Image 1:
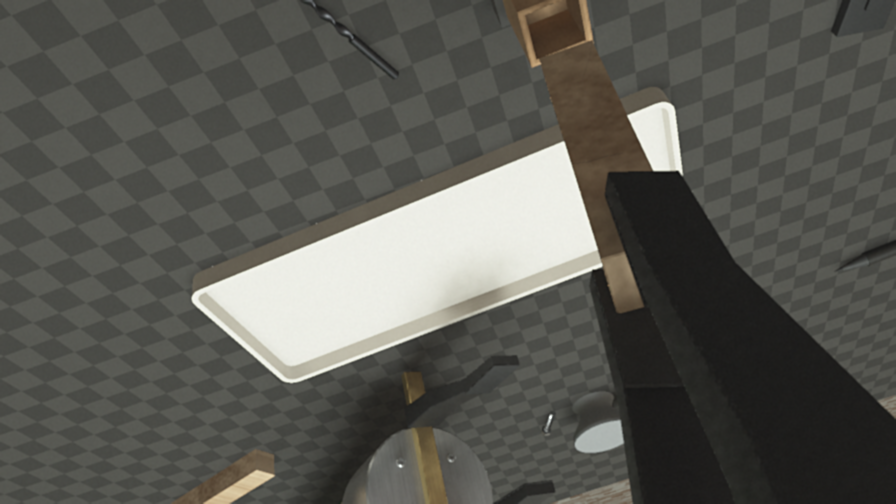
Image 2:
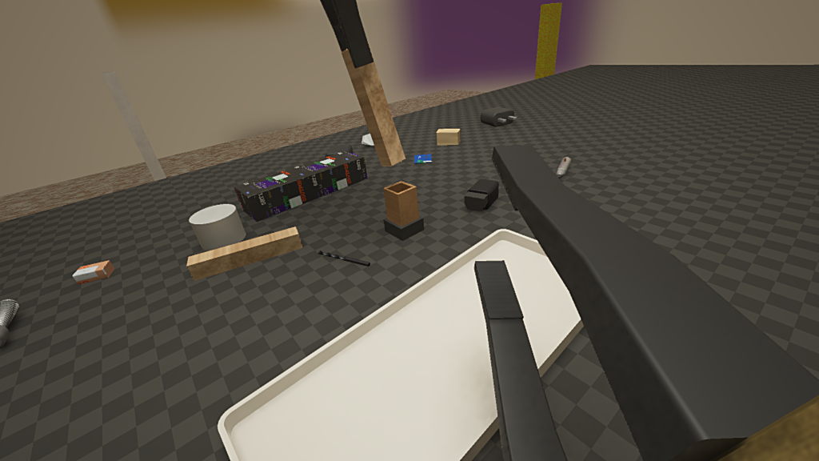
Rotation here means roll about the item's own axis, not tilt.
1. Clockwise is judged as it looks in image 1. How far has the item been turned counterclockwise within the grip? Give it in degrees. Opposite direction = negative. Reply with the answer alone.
20

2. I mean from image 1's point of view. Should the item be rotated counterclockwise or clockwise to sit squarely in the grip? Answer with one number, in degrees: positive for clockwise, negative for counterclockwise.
20

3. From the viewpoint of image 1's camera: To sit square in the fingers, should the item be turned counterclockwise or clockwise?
clockwise
